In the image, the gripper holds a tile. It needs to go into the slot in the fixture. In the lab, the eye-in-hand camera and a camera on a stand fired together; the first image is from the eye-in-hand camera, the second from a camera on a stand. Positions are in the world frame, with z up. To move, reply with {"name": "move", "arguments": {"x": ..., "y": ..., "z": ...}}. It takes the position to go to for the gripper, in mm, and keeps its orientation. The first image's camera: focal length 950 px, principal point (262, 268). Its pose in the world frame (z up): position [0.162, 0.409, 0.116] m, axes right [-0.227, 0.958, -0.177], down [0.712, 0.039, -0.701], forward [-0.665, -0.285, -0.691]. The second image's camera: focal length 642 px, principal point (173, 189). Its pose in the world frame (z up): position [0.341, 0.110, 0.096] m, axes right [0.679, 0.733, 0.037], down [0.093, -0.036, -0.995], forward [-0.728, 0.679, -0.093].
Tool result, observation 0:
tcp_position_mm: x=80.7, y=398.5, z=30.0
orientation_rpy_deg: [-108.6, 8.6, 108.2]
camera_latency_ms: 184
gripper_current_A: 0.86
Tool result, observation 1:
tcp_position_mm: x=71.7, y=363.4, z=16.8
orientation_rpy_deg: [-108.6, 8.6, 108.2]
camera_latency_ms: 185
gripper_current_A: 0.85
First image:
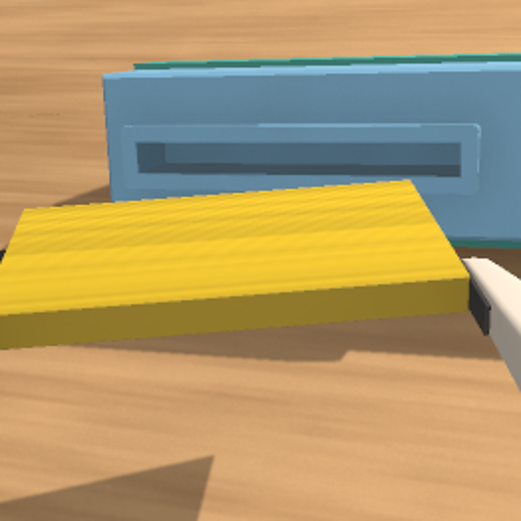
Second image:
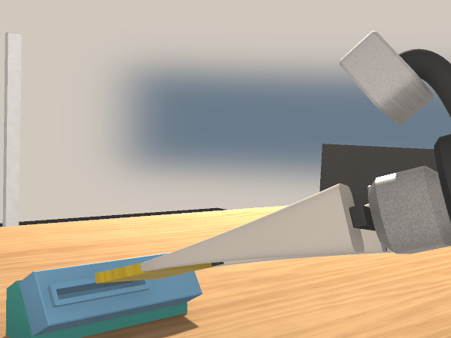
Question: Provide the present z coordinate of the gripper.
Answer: 16.8 mm
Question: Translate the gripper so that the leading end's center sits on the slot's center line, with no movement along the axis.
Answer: {"name": "move", "arguments": {"x": 69.3, "y": 367.9, "z": 20.7}}
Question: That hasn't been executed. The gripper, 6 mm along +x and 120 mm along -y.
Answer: {"name": "move", "arguments": {"x": 77.7, "y": 243.4, "z": 16.8}}
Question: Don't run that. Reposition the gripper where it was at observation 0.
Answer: {"name": "move", "arguments": {"x": 80.7, "y": 398.5, "z": 30.0}}
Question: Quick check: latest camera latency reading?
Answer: 185 ms
